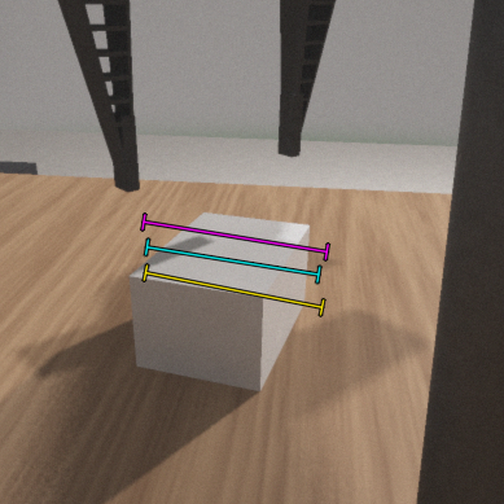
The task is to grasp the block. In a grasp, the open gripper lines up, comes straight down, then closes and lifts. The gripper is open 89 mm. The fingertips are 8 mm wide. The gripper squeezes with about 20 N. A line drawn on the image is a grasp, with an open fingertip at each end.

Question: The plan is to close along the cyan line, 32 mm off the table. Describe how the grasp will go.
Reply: It's held firmly, and lifts cleanly.
